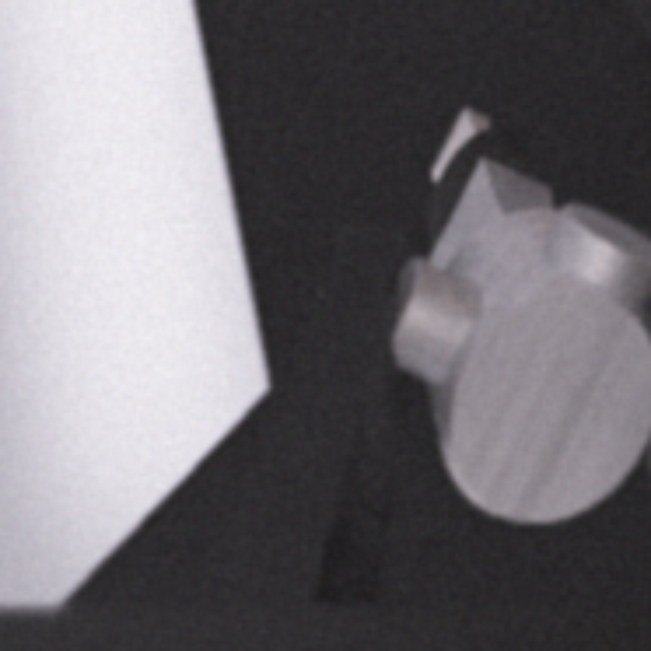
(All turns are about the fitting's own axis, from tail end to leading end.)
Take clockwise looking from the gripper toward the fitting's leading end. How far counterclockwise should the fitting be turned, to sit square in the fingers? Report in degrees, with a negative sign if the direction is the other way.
27.0
